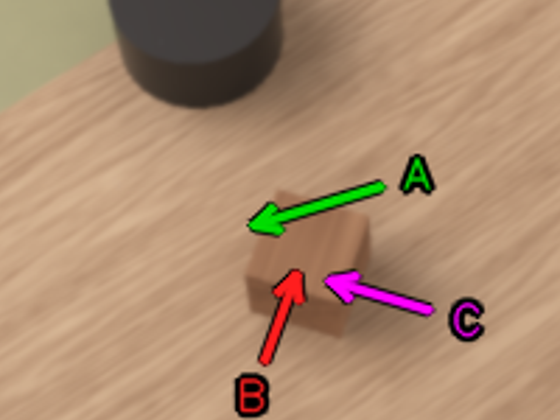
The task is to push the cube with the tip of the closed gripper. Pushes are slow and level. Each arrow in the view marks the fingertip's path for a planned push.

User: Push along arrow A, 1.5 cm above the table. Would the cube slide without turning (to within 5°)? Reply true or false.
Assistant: false
